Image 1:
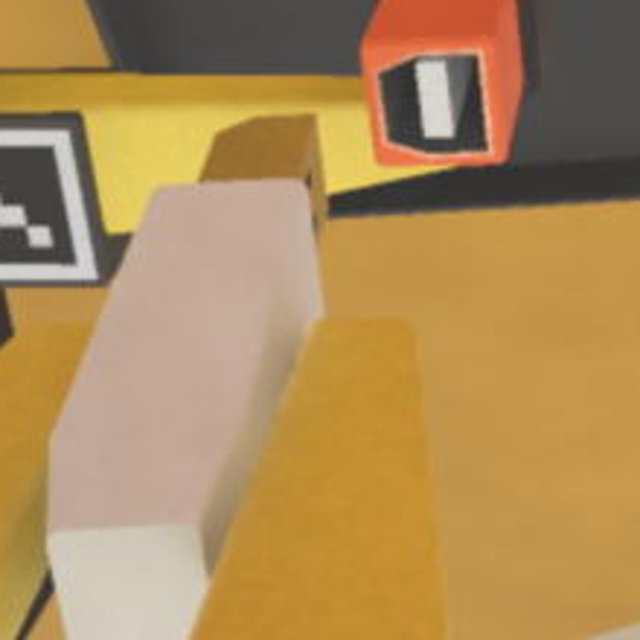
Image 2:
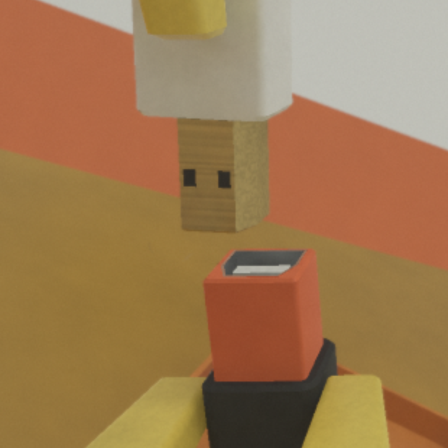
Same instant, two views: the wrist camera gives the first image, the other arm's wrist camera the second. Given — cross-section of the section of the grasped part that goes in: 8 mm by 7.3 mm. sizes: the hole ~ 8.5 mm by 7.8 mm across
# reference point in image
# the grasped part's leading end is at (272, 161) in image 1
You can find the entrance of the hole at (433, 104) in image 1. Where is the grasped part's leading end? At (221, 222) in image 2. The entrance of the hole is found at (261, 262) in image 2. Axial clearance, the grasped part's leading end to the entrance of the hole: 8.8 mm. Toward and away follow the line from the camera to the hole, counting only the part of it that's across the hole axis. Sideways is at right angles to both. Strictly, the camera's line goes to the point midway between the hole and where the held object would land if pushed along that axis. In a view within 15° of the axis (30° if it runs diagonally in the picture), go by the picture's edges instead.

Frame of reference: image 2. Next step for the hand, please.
Swing the grasped part's rear end 4° to the left and 2° toward the viewer, pivoting on its tip. Move the grasped part 3.8 mm to the right and 9.6 mm away from the viewer. Then push it straight in.
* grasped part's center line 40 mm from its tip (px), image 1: (142, 577)
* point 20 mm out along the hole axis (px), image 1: (388, 244)
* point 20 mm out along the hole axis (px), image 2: (244, 99)
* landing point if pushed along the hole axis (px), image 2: (230, 298)
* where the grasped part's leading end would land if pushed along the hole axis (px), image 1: (298, 105)

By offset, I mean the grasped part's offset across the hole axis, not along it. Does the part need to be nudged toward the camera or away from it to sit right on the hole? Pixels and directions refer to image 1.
Toward it

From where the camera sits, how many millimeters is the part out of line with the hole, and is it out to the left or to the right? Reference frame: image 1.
9.5 mm, to the left
